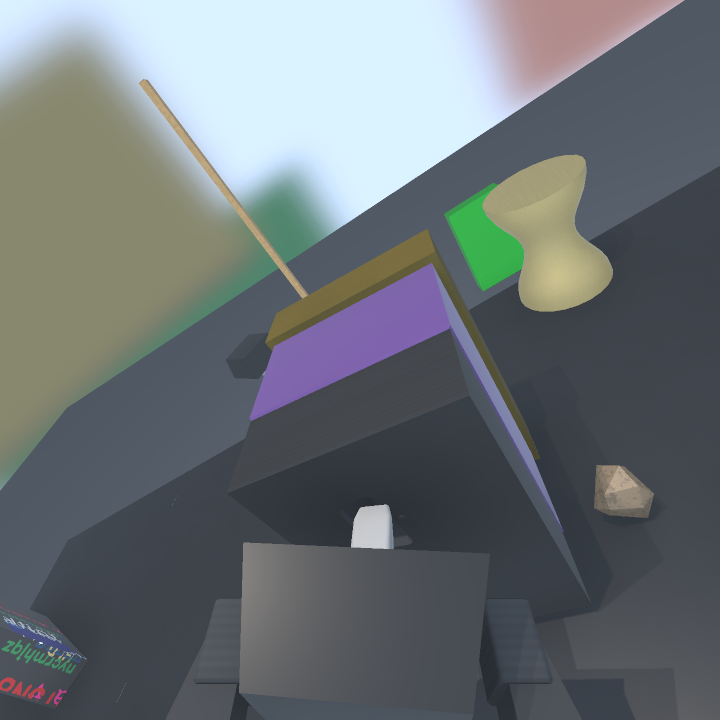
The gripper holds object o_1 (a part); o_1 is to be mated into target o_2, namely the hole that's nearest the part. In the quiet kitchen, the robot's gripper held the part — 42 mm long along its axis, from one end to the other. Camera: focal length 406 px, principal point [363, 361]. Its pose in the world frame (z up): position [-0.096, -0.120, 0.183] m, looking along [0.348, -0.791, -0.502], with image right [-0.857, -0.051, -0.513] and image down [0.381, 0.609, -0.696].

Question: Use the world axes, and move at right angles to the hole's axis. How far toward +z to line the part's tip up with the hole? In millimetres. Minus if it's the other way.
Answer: -4.7
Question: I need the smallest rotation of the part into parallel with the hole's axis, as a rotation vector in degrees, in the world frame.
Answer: [0, 0, 5]
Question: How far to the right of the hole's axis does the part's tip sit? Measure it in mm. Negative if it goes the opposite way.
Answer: 0.2
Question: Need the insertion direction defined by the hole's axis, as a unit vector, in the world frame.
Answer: [0.04, -1.00, 0.00]
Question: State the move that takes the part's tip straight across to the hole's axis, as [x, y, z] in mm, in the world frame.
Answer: [2.9, 0.1, -4.7]
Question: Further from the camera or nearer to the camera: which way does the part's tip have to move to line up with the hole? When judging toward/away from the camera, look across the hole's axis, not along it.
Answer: further
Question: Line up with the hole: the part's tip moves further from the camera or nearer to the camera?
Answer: further
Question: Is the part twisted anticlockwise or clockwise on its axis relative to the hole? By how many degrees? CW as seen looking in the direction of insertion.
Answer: clockwise, 26°
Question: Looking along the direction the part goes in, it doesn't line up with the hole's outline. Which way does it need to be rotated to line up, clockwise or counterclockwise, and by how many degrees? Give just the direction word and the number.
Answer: counterclockwise 26
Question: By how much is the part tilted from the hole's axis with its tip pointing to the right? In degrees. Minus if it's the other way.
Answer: 4
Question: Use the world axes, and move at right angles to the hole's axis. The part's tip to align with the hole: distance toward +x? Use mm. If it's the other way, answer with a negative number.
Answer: 2.9
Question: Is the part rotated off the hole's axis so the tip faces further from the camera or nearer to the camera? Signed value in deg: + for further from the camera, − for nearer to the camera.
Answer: -2
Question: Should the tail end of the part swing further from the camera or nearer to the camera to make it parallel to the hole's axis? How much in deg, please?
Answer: nearer, 2°
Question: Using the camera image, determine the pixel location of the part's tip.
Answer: [376, 525]
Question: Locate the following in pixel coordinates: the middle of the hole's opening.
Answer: [375, 526]
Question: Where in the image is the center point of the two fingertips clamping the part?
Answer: [371, 612]
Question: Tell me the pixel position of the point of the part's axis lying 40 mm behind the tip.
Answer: [363, 713]
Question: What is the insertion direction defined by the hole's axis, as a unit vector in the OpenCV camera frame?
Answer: [0.02, -0.59, 0.80]
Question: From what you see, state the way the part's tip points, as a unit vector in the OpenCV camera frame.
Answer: [0.09, -0.62, 0.78]
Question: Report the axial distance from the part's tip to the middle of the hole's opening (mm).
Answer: 3.2 mm
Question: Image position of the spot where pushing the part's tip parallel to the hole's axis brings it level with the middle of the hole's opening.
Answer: [376, 514]
